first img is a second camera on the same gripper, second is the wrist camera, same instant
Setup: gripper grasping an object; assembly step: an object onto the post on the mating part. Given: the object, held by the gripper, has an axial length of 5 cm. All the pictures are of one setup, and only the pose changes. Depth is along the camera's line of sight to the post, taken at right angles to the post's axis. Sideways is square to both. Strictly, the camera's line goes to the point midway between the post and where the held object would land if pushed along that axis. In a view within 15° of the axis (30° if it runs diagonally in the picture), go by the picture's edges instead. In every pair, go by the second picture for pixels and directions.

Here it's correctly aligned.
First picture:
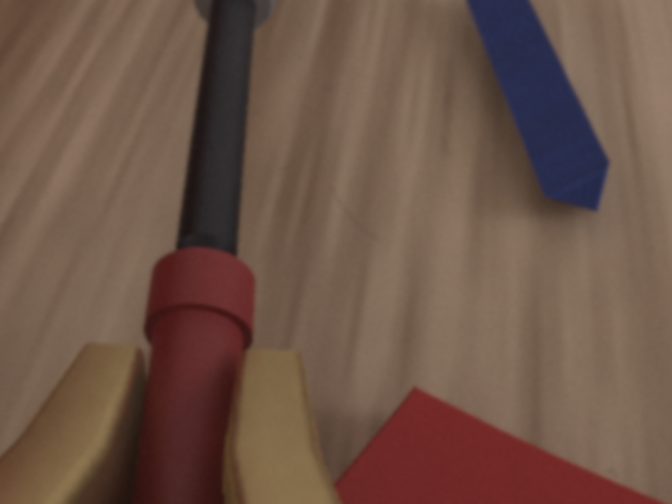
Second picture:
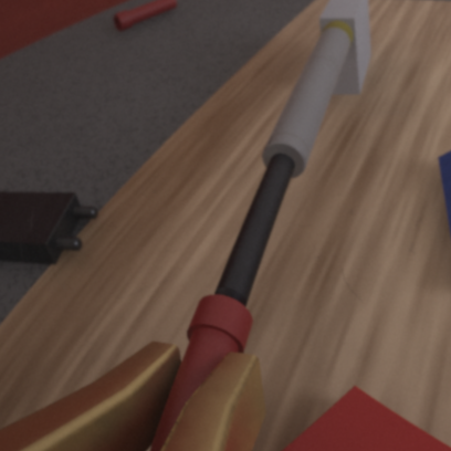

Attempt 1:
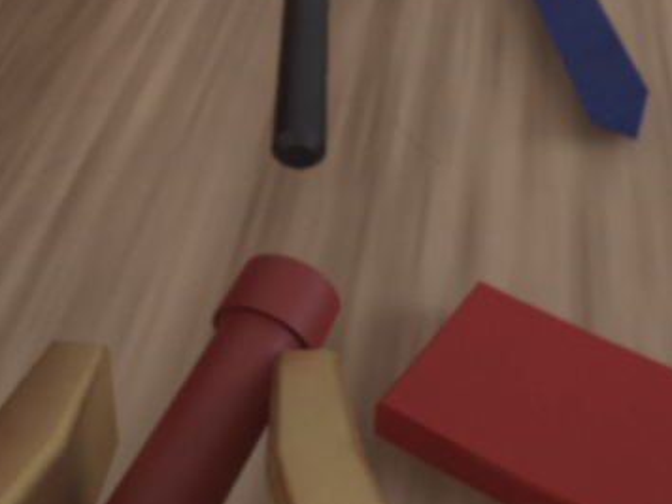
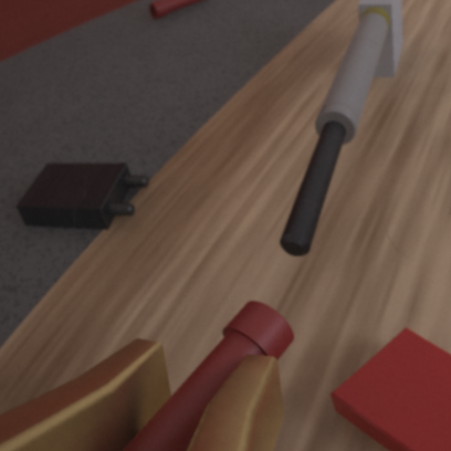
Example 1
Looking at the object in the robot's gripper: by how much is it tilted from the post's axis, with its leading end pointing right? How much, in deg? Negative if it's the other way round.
20

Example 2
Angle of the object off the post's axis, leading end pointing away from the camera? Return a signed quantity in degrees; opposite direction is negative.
-9

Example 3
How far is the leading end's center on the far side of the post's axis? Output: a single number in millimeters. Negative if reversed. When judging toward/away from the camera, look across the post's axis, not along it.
0.0
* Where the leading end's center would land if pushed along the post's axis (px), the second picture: [293, 249]

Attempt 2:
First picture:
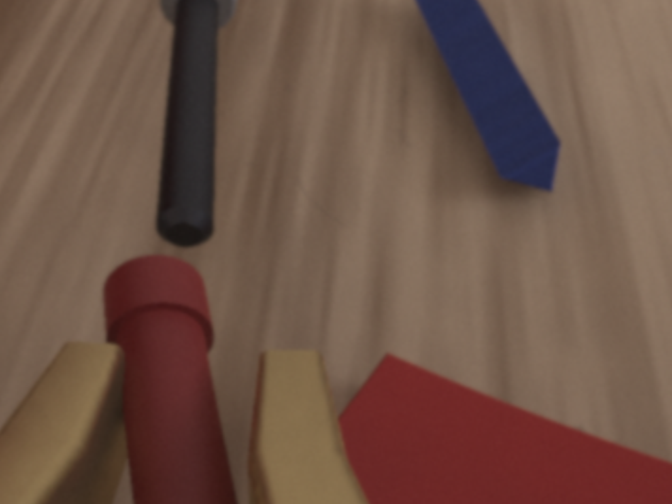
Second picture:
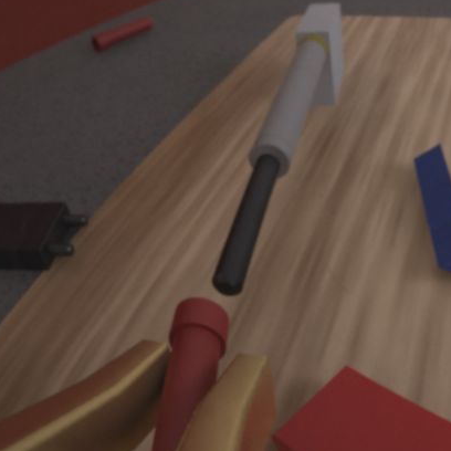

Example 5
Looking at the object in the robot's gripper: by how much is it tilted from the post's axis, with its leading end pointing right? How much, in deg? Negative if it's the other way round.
-5

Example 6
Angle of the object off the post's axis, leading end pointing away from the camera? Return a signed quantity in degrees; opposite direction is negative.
9
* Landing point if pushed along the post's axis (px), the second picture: [212, 288]

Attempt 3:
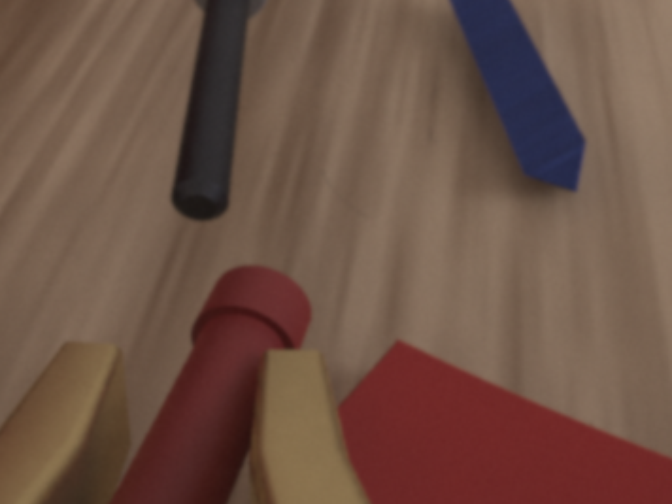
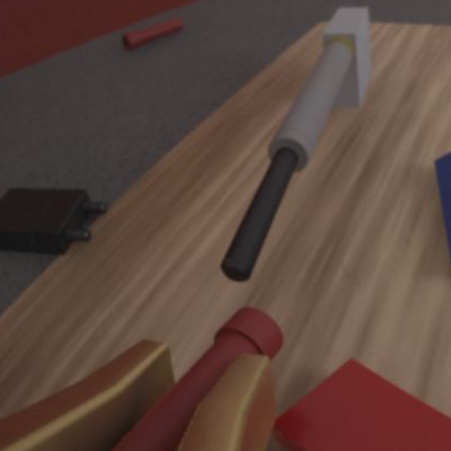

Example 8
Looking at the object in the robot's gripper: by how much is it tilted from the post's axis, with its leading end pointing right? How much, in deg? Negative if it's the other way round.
16

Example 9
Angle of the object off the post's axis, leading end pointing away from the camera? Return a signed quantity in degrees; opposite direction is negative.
4

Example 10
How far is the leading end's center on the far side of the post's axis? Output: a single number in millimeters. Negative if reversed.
0.3
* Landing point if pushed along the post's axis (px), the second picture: [271, 291]

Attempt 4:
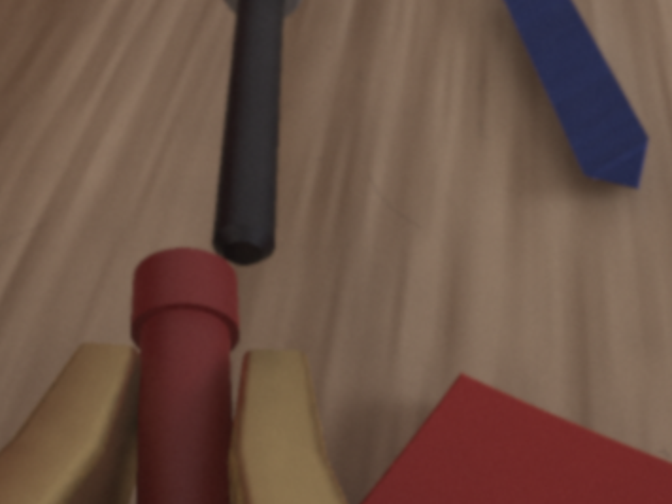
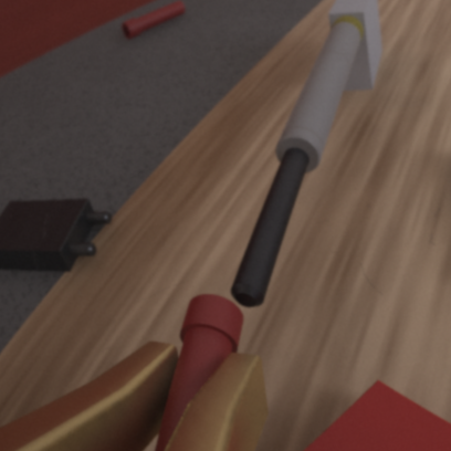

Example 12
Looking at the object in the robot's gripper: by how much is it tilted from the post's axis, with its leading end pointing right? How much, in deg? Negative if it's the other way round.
-4

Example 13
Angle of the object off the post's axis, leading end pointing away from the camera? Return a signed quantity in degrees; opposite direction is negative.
2

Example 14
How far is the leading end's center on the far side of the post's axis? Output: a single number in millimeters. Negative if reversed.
5.7
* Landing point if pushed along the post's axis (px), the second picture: [218, 305]

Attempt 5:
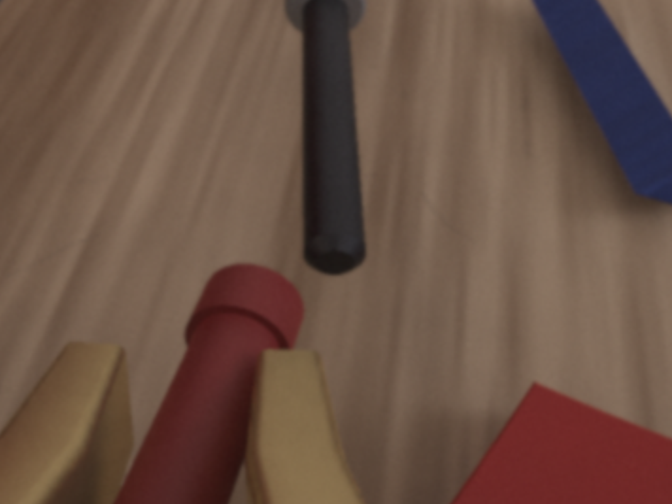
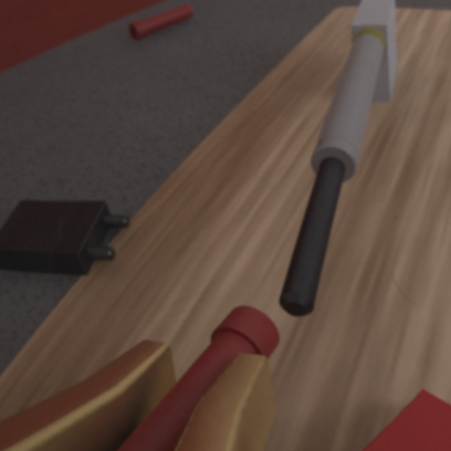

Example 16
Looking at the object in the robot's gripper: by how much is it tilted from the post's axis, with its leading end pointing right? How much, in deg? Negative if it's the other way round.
15

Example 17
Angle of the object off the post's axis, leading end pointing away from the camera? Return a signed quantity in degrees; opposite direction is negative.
7

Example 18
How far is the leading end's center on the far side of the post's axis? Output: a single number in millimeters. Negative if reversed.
8.8
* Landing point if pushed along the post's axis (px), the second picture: [256, 322]
